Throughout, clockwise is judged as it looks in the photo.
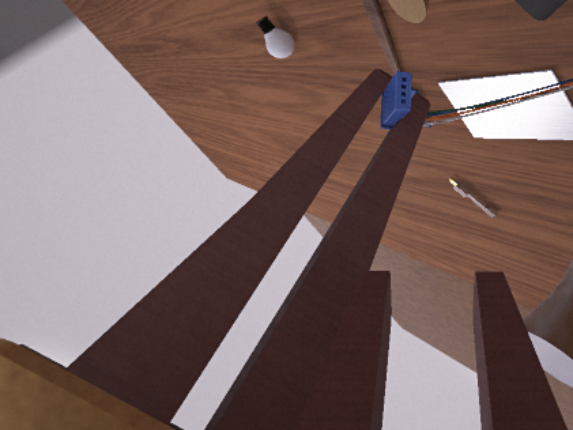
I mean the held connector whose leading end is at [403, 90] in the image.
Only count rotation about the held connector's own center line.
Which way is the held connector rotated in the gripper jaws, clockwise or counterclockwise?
counterclockwise
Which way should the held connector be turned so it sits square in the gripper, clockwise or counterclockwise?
clockwise
